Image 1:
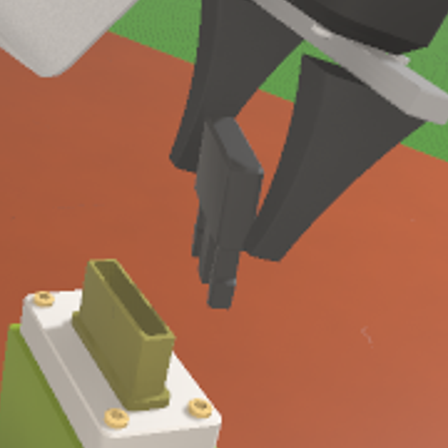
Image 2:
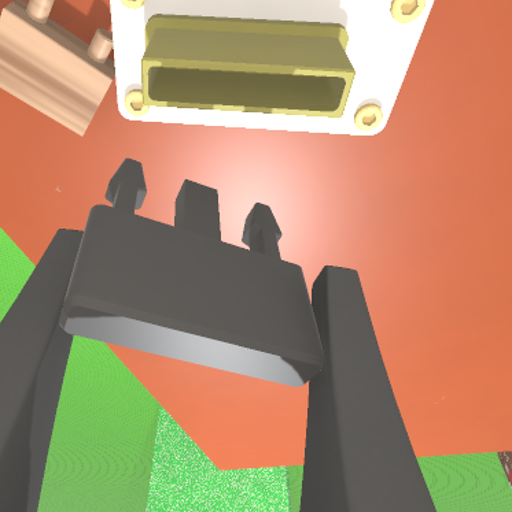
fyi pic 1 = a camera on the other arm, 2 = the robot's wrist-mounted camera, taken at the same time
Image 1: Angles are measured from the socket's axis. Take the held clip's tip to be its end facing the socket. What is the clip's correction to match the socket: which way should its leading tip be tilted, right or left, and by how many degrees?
Left, 2 degrees
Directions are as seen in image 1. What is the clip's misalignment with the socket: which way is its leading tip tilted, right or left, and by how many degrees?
Right, 2 degrees
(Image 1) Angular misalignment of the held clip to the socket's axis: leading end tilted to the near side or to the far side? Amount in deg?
Near side, 3 degrees
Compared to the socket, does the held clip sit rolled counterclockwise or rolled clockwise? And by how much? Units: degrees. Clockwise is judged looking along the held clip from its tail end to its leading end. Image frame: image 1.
Clockwise, 19 degrees
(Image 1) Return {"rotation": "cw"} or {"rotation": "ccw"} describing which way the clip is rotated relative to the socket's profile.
{"rotation": "cw"}
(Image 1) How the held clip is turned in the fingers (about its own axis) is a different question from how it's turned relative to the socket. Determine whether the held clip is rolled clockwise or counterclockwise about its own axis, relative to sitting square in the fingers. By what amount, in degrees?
Clockwise, 17 degrees
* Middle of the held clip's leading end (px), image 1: (209, 279)
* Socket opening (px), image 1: (129, 296)
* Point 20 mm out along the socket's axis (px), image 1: (140, 232)
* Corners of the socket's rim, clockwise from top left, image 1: (92, 262), (113, 260), (169, 333), (146, 336)
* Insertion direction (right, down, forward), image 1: [-0.09, 0.89, 0.45]
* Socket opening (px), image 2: (244, 89)
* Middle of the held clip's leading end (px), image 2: (196, 193)
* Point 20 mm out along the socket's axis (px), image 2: (245, 139)
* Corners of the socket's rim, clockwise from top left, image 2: (147, 65), (347, 77), (337, 112), (148, 100)
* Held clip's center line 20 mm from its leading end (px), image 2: (197, 257)
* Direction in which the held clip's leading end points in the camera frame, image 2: [0.03, -0.70, 0.71]
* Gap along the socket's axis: 8.7 mm
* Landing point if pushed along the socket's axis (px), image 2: (198, 171)
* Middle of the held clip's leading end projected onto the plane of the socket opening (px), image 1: (203, 305)
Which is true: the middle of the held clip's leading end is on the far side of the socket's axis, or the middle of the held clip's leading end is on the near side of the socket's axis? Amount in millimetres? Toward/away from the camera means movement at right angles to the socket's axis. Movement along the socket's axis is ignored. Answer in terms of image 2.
Far side, 18.7 mm
